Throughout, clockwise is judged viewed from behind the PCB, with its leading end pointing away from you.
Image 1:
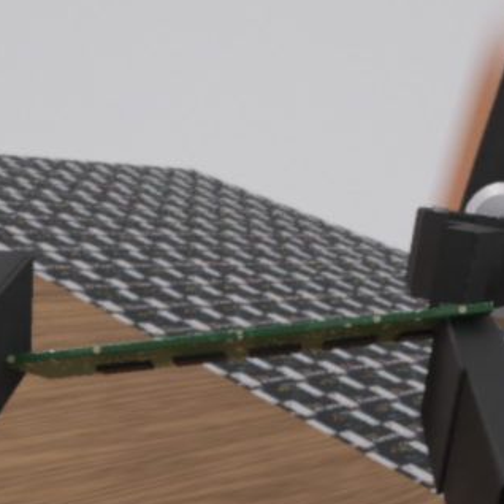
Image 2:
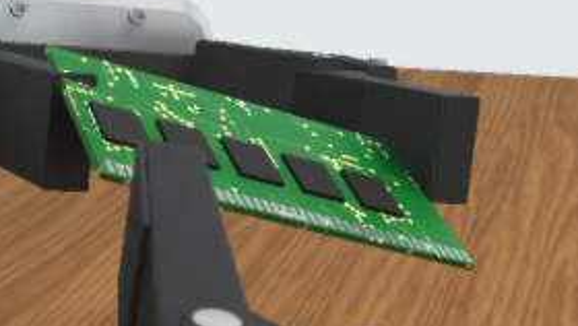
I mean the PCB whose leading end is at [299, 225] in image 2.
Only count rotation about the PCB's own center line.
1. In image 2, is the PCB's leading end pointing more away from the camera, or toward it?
Toward
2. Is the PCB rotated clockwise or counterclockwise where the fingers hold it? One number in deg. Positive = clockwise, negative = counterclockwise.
-13.1
